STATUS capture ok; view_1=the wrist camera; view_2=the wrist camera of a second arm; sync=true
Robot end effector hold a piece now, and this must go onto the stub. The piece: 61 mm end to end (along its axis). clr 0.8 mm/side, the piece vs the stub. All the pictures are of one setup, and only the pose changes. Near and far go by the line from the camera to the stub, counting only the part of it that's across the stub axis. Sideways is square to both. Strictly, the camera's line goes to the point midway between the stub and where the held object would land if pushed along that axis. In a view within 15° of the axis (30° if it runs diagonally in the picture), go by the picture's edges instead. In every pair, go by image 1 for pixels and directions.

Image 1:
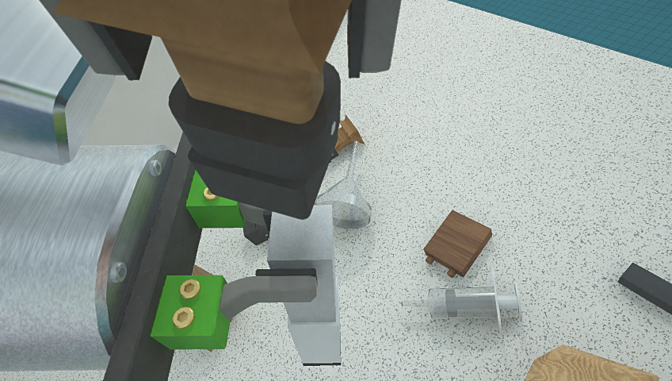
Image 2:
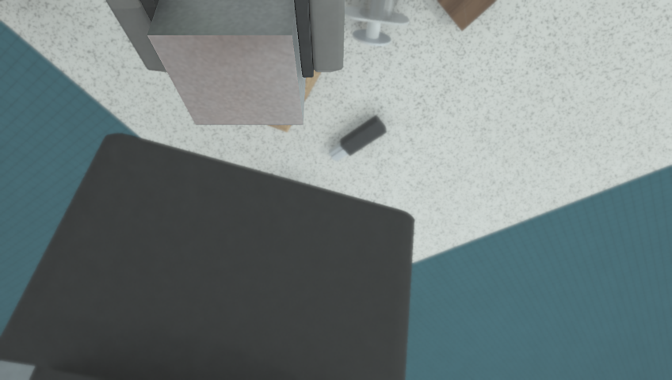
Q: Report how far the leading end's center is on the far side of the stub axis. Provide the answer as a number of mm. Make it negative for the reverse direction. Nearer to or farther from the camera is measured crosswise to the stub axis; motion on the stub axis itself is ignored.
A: 7.2
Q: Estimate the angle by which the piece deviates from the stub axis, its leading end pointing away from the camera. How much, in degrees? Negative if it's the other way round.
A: 9
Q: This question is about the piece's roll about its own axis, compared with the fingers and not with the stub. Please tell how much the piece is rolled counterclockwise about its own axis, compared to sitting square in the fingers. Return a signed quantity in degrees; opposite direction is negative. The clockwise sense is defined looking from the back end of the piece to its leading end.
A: -17
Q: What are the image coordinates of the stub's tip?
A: (301, 231)
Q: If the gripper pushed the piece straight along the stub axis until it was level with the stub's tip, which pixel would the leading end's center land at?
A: (287, 213)
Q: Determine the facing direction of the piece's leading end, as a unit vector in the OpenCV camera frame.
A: [0.00, 0.46, 0.89]

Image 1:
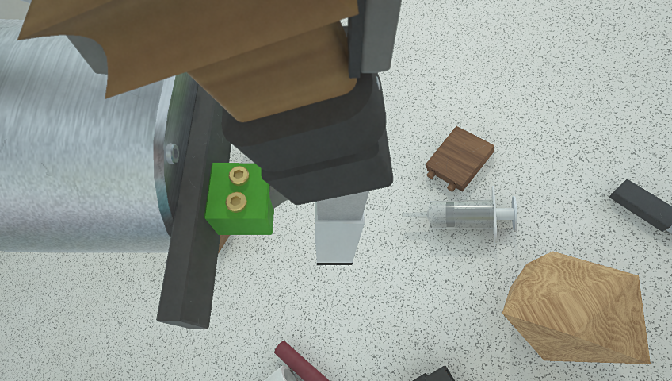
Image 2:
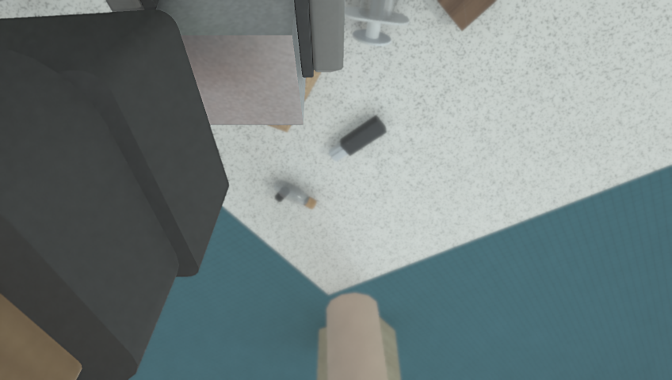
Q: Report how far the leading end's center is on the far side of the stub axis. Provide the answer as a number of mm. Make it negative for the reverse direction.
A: -15.0
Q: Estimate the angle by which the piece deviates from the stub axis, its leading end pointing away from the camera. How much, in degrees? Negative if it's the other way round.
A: 3
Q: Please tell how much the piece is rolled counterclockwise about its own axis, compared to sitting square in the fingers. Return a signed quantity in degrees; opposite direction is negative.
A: 4
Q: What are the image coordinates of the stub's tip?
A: (347, 122)
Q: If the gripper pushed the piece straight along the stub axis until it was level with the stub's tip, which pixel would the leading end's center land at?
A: (336, 166)
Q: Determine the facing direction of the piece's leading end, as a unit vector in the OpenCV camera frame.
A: [0.32, 0.36, 0.87]

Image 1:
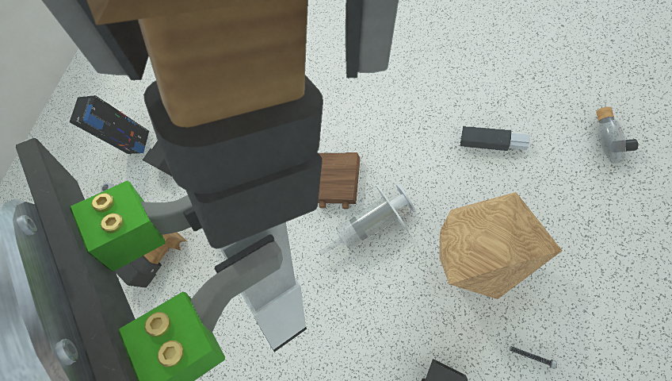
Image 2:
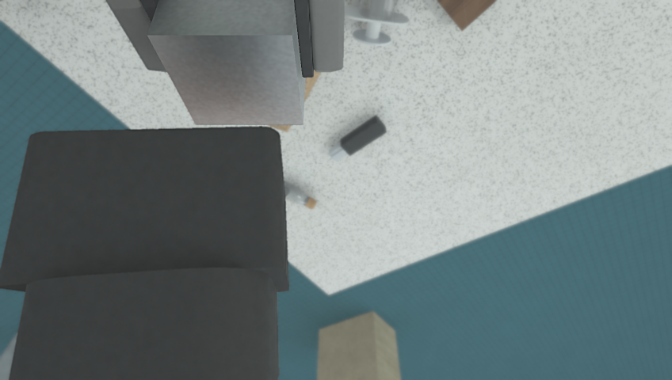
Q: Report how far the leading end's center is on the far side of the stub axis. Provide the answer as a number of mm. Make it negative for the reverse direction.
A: -4.9
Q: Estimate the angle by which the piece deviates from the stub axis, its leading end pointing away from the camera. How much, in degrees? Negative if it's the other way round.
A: -6
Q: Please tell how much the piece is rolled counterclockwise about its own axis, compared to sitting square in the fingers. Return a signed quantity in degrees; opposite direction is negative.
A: 30
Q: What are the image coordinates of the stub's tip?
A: (238, 207)
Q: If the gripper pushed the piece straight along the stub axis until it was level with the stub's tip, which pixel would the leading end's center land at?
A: (255, 217)
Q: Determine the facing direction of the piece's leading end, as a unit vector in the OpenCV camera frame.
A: [-0.10, 0.65, 0.75]

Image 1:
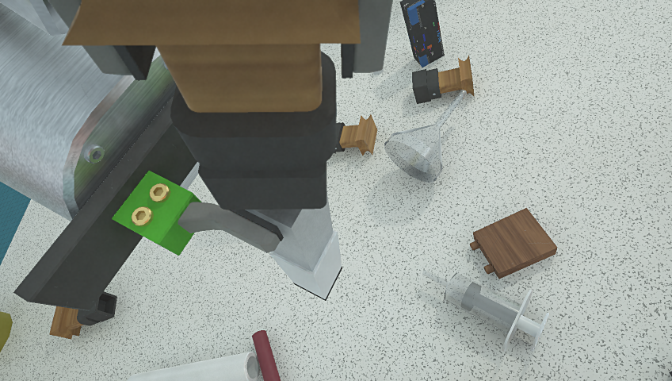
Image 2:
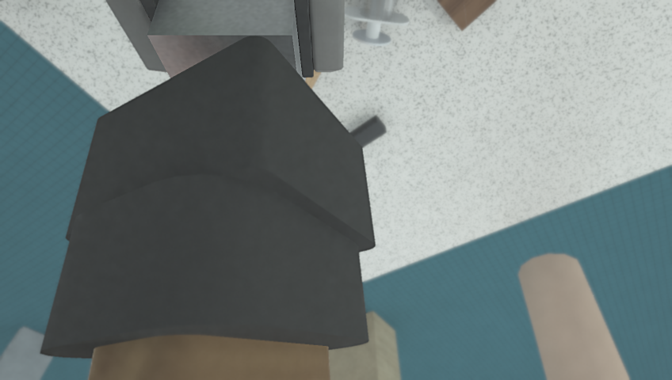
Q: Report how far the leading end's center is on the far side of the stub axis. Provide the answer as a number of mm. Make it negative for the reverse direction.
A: 1.4
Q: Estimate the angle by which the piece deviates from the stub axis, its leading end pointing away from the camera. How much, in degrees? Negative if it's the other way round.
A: -3
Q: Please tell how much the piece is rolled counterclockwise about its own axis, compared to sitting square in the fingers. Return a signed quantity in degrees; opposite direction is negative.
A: 0
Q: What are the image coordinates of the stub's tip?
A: (278, 184)
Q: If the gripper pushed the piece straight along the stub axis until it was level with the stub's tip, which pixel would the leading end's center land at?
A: (282, 178)
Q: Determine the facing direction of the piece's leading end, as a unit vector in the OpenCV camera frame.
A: [0.00, 0.46, 0.89]
